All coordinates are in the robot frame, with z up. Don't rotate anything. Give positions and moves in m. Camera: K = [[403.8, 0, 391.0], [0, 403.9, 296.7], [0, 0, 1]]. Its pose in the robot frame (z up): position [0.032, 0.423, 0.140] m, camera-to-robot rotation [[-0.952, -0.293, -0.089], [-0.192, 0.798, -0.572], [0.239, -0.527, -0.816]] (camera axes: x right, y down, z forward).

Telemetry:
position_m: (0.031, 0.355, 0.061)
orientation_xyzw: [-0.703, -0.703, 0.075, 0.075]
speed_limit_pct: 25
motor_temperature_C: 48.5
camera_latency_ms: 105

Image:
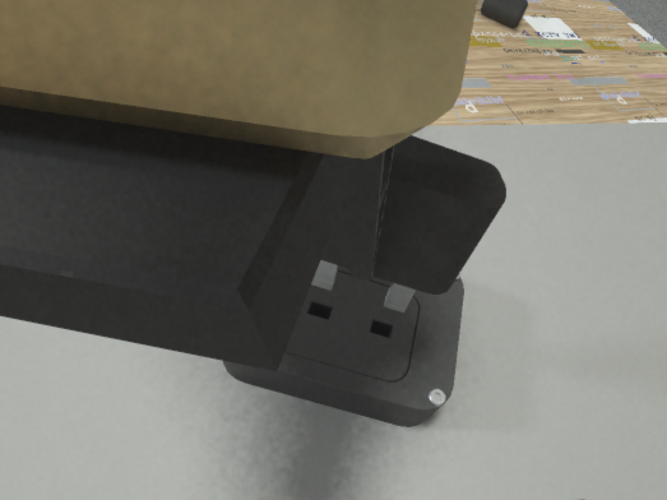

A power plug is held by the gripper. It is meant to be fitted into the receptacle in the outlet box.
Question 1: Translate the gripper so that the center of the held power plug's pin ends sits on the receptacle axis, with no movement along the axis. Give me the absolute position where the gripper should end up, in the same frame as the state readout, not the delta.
(0.031, 0.351, 0.061)

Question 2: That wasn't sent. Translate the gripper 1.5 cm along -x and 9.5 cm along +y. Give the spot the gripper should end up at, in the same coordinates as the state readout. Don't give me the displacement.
(0.016, 0.450, 0.061)

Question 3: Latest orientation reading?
[-0.703, -0.703, 0.075, 0.075]
